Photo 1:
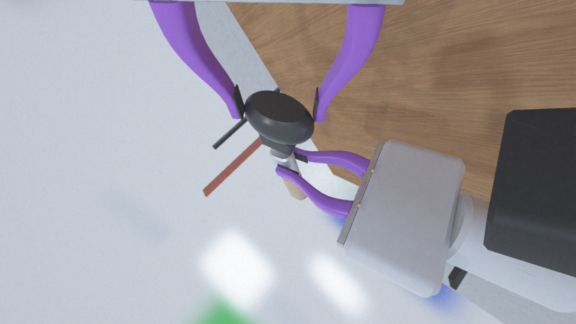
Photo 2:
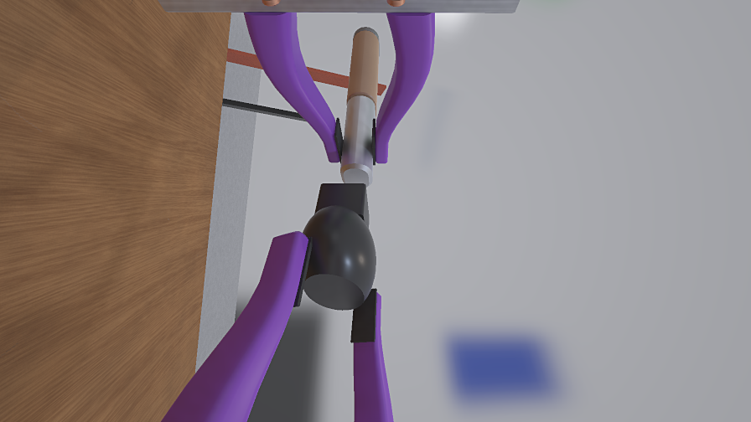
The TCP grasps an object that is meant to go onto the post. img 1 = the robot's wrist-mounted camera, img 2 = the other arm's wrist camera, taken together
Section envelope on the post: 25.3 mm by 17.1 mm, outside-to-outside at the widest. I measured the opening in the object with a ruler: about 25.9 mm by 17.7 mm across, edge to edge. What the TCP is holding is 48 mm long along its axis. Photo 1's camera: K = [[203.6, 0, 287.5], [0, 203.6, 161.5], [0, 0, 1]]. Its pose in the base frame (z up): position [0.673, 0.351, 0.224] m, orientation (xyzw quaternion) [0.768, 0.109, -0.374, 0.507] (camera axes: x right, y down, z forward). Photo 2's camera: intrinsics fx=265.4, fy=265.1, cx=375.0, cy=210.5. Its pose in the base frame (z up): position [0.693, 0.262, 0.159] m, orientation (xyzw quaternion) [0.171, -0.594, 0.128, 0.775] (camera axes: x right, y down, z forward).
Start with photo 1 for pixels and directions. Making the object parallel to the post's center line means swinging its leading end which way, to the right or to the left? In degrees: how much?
right, 8°

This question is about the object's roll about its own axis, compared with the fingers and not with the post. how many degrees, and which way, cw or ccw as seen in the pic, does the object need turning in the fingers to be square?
23° ccw

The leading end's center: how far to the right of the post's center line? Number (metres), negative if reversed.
0.004

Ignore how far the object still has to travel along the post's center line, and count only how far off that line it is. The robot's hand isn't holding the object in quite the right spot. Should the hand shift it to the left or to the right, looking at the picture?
It should shift it to the left.

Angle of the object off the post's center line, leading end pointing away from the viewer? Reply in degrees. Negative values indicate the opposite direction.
9

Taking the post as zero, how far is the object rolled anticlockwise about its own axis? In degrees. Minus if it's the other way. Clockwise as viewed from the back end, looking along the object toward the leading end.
2

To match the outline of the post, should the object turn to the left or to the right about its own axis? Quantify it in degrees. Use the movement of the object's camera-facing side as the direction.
left, 2°
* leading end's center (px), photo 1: (280, 140)
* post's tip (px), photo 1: (280, 151)
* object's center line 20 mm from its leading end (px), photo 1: (279, 128)
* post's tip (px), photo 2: (356, 179)
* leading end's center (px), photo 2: (346, 202)
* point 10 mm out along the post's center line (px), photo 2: (355, 195)
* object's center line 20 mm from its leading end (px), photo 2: (342, 235)
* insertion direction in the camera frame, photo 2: [0.03, -0.91, 0.41]
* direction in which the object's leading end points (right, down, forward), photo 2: [0.04, -0.80, 0.60]
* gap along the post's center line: 0.015 m
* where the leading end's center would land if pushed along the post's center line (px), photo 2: (349, 177)
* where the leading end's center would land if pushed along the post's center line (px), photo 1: (284, 149)

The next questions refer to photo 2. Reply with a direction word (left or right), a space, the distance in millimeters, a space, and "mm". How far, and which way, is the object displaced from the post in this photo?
left 4 mm

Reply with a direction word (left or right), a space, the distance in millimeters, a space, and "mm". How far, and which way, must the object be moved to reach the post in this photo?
right 4 mm
